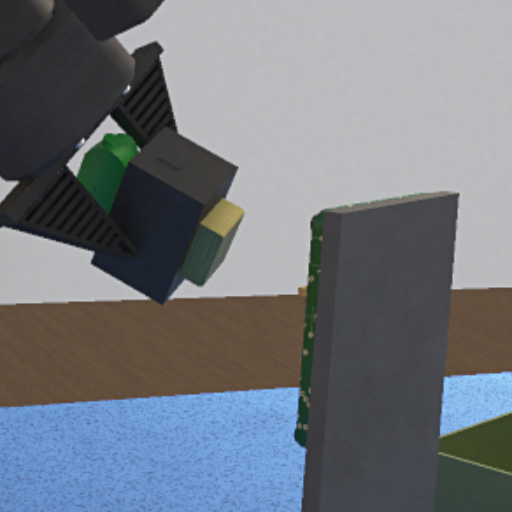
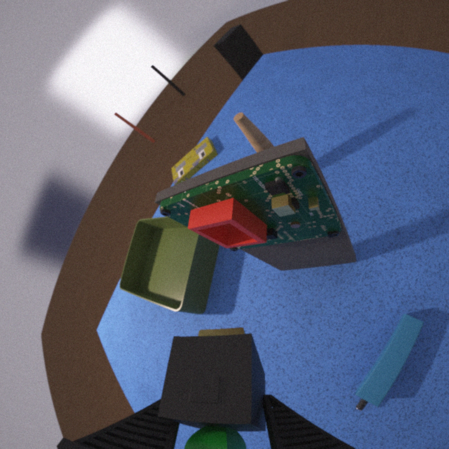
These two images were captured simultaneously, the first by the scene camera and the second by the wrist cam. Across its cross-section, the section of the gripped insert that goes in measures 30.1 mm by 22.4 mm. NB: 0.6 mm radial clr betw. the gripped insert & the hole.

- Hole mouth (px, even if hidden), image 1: x=357, y=271
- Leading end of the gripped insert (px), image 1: x=223, y=249
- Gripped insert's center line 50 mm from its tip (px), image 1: x=123, y=192
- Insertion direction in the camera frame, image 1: [0.89, 0.08, -0.45]
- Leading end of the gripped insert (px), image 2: x=227, y=340
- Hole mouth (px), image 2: x=228, y=236
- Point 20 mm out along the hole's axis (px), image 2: x=225, y=268
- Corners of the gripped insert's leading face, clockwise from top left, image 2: x=200, y=329, x=242, y=327, x=251, y=349, x=215, y=351
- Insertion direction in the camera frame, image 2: [0.09, -0.91, 0.40]
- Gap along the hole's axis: 62 mm
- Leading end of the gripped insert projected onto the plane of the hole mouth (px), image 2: x=236, y=234
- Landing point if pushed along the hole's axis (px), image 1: x=349, y=271

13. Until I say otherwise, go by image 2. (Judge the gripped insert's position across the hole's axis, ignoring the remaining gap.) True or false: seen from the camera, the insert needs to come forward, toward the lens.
False

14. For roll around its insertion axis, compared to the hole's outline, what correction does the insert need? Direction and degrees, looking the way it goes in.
Counterclockwise 20.5°

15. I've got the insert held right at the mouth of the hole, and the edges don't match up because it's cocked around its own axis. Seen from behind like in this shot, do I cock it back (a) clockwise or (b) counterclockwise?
b

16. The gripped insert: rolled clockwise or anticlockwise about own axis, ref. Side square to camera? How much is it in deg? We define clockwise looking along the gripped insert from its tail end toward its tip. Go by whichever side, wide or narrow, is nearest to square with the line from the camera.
Anticlockwise, 14.2°

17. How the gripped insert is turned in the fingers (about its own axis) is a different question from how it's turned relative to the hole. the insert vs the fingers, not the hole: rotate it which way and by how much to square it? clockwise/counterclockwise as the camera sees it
clockwise, 18.0°

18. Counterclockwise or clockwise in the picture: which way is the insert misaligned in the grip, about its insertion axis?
counterclockwise

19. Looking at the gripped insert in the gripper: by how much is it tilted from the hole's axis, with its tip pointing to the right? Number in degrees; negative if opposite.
-1.1

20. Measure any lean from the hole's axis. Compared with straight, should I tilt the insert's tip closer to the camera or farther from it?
Closer to the camera.

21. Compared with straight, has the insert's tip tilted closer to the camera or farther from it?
Farther from the camera.

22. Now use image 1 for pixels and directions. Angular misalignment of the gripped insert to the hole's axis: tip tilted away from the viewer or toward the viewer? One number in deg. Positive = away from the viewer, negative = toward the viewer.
+24.6

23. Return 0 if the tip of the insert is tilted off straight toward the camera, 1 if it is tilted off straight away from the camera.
1
